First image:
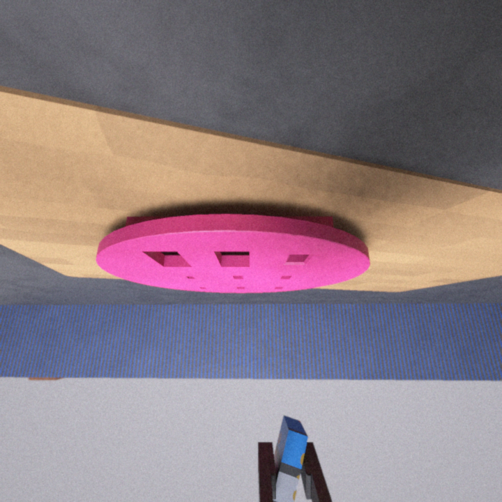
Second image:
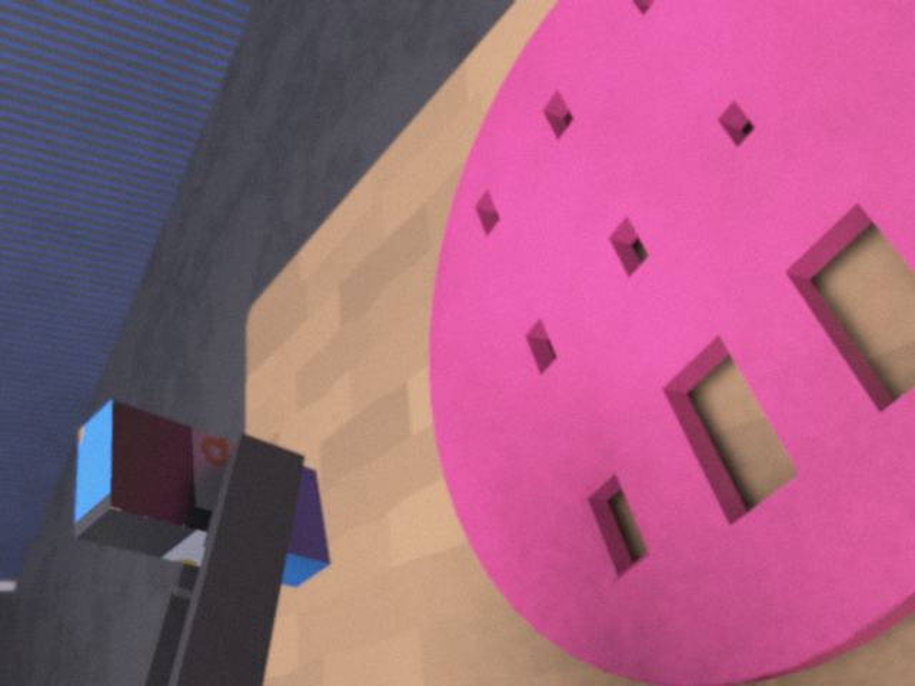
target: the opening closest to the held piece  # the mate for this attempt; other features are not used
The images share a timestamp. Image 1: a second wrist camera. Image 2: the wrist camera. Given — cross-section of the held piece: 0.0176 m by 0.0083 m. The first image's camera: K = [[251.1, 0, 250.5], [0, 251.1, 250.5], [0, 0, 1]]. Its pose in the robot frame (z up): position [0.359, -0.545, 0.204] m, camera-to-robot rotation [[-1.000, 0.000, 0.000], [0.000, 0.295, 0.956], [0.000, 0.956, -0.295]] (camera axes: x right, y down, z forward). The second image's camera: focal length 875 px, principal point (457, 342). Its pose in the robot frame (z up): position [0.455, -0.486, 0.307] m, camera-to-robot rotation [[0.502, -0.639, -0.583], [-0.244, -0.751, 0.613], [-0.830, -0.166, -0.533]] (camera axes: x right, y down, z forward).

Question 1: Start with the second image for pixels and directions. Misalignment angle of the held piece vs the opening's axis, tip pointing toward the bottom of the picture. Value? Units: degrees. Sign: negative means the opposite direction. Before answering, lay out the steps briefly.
Tip at (306, 527)
30 mm back along its center line: (145, 481)
If it were straight, that would be at (117, 516)
The difference has a component of 37.1 px toward the top of the picture
At about 7.1 px/mm, that's 37.1 / 7.1 = 5.2 mm
Its back end leans asin(5.2 / 30) = 10° that way, so its tip points toward the bottom of the picture
=> +10
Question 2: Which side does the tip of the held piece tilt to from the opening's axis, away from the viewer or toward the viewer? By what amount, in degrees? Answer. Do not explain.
Away, 14°
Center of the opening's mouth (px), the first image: (297, 260)
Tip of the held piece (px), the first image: (294, 424)
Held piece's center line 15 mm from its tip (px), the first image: (286, 463)
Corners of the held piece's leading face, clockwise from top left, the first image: (283, 415), (300, 420), (308, 436), (288, 429)
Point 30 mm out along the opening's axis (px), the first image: (300, 313)
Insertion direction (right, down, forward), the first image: [0.00, -0.96, 0.29]
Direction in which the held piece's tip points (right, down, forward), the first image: [0.30, -0.92, 0.26]
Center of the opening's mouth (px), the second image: (611, 523)
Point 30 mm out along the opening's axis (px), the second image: (505, 515)
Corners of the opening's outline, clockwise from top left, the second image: (582, 498), (610, 472), (643, 551), (613, 576)
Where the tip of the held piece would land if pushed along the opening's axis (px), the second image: (649, 547)
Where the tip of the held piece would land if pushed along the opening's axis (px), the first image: (287, 255)
